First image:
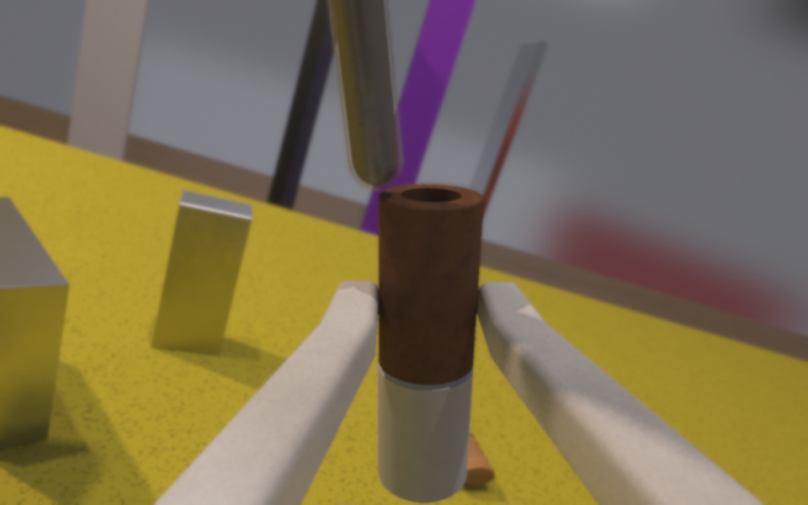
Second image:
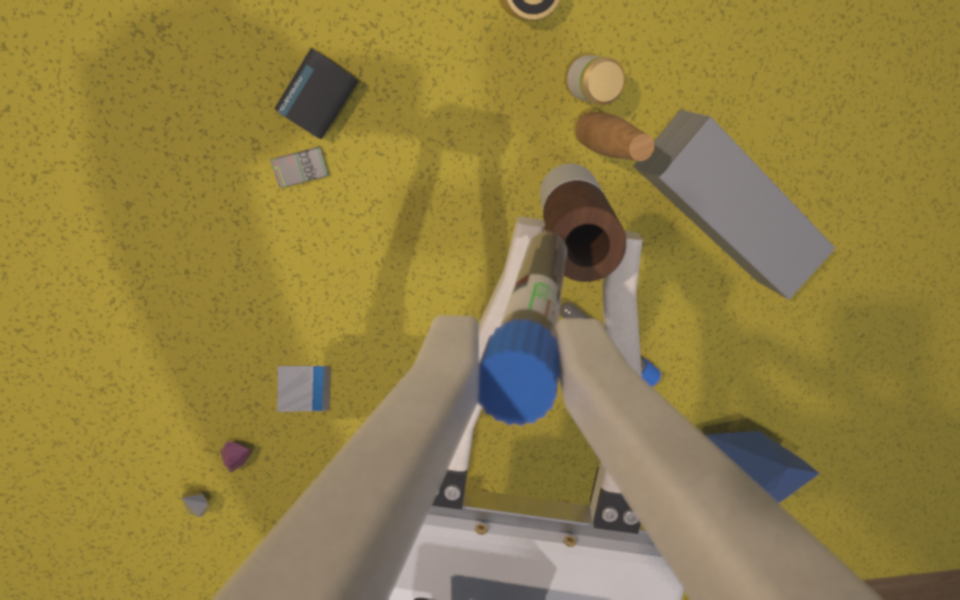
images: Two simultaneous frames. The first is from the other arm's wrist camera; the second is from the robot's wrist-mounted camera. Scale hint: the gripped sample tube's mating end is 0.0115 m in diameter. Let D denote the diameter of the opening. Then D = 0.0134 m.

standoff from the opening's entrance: 1.6 mm
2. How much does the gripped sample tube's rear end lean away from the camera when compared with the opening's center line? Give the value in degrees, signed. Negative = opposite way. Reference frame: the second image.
-2
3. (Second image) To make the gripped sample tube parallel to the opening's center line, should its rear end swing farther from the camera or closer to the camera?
farther
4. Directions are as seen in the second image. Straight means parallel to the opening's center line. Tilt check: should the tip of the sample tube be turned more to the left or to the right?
left
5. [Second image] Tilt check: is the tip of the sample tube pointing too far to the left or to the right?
right
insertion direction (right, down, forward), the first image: [-0.02, 0.94, 0.33]
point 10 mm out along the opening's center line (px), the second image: (590, 255)
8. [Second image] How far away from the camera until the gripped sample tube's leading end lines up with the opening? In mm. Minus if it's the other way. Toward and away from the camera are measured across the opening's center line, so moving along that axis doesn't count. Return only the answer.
3.2
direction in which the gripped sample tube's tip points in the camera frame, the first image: [0.09, 0.94, 0.33]
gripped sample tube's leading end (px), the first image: (378, 188)
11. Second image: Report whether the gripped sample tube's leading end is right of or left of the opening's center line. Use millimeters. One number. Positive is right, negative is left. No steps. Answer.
-11.1
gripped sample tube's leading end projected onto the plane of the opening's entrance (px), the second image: (547, 244)
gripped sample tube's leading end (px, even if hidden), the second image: (547, 246)
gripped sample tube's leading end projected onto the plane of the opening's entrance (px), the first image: (378, 195)
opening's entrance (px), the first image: (431, 194)
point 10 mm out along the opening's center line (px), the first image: (432, 148)
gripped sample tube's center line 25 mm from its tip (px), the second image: (541, 272)
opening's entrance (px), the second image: (587, 245)
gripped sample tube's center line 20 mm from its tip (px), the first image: (368, 92)
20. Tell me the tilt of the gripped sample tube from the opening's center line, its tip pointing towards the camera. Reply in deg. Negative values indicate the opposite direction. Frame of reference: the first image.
0
